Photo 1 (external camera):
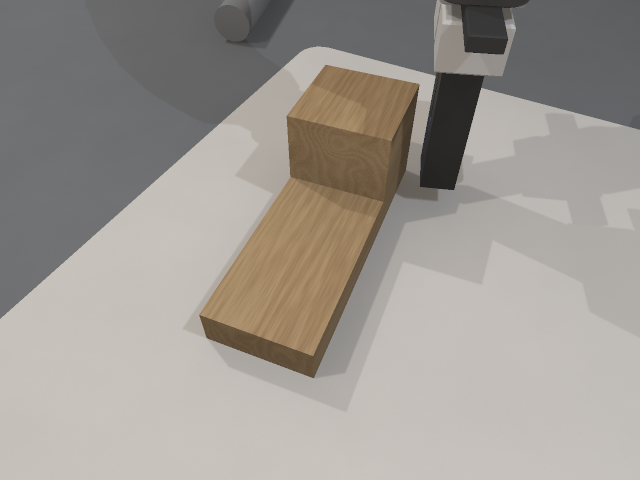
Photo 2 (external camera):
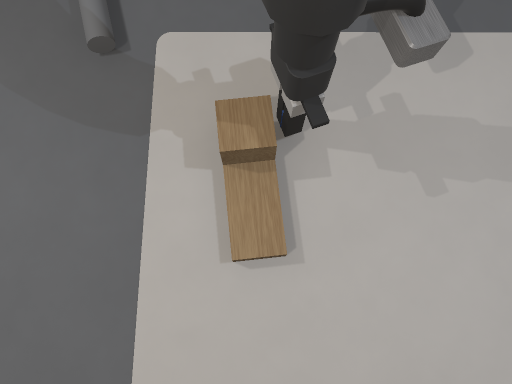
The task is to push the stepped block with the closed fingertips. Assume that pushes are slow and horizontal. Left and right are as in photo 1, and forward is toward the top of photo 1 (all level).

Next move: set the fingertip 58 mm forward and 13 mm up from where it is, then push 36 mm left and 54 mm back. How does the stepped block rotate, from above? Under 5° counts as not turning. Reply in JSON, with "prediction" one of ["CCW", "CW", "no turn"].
{"prediction": "no turn"}
